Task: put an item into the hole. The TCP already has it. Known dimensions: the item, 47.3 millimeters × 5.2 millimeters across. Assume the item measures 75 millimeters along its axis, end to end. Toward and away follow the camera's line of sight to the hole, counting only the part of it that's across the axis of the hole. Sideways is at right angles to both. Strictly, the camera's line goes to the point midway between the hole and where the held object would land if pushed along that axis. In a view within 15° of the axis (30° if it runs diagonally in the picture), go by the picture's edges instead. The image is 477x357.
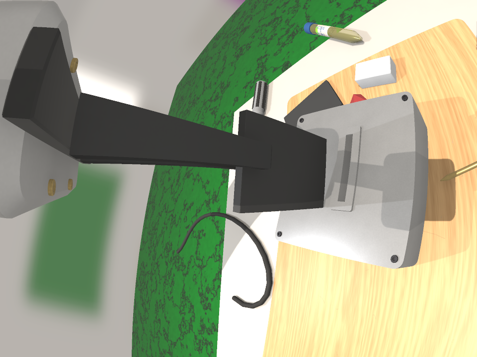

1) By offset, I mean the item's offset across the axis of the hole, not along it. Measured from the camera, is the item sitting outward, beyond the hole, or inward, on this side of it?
Outward

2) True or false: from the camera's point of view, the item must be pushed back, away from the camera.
False

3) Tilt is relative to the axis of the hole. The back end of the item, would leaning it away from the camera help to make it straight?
Yes

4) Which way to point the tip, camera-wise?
Toward the camera.

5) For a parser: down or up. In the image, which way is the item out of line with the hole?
down
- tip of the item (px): (322, 173)
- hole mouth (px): (346, 166)
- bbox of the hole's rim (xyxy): [337, 133, 352, 201]
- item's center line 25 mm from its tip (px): (302, 169)
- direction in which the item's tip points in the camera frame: [0.77, 0.06, 0.64]
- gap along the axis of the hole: 5.6 mm
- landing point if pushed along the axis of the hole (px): (326, 175)
